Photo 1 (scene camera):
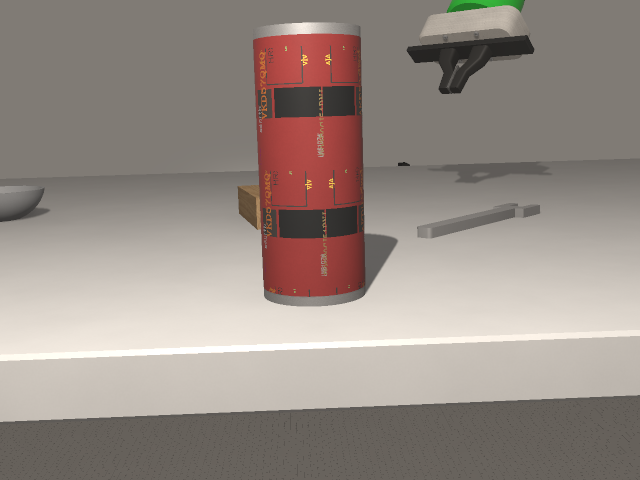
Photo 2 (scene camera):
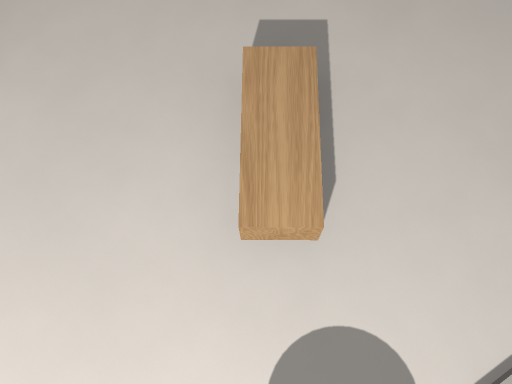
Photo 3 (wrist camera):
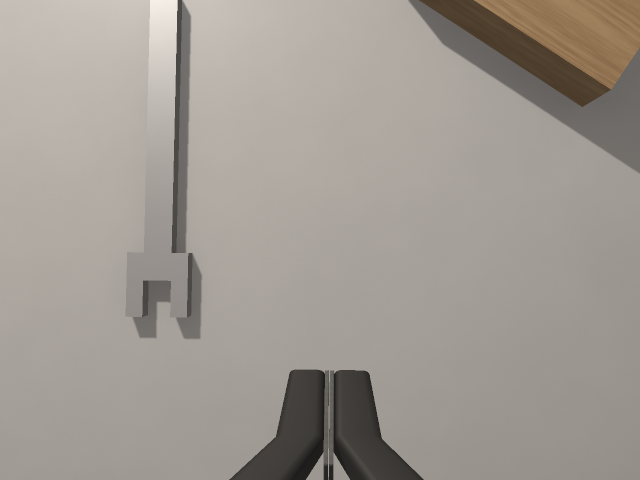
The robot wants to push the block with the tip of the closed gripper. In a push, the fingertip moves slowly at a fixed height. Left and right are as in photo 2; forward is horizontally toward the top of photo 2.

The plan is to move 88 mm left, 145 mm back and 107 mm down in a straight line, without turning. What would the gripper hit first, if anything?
The wrench
